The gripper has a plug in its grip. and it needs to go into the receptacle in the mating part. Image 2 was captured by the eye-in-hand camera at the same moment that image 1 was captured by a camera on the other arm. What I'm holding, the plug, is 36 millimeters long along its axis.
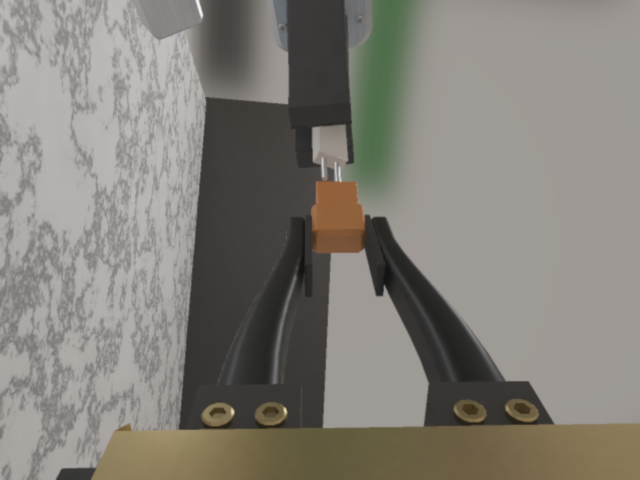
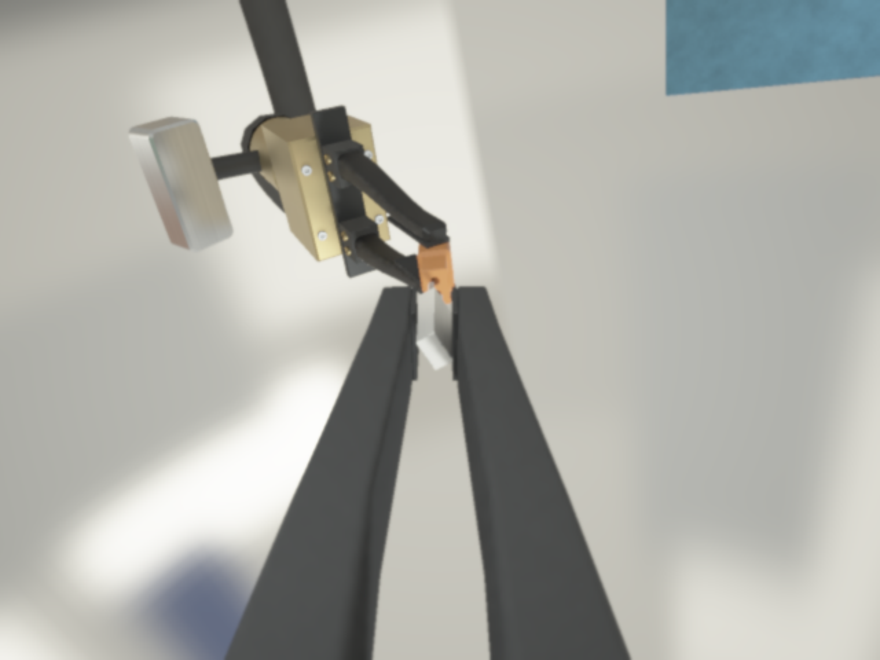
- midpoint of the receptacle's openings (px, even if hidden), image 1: [335, 189]
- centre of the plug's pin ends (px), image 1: [331, 180]
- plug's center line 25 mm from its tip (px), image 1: [329, 133]
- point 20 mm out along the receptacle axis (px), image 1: [333, 150]
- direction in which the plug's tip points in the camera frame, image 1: [0.02, 0.79, -0.62]
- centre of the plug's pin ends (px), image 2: [435, 290]
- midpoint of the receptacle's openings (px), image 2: [435, 287]
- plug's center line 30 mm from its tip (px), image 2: [434, 339]
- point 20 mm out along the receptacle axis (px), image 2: [435, 318]
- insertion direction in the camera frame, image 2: [0.00, -0.53, 0.85]
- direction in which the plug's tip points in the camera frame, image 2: [0.00, -0.53, 0.85]
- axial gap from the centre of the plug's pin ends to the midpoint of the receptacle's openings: 4.5 mm
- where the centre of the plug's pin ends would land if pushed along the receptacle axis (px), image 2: [435, 284]
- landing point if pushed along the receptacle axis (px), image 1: [331, 189]
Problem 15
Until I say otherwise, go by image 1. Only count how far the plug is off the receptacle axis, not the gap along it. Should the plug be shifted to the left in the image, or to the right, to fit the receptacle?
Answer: It should be shifted to the right.
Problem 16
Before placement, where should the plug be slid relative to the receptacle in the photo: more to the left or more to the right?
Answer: It should be slid more to the right.
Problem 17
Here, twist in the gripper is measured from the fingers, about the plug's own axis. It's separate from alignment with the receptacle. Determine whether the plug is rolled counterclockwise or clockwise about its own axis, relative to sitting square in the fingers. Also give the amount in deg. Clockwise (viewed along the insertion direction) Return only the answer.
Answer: counterclockwise, 30°
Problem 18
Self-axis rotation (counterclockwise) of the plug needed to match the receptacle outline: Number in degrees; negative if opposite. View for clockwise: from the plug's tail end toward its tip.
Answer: -24
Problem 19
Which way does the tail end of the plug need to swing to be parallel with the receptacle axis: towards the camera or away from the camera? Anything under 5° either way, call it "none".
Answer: none
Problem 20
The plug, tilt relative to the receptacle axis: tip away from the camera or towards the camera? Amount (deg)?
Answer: 0°
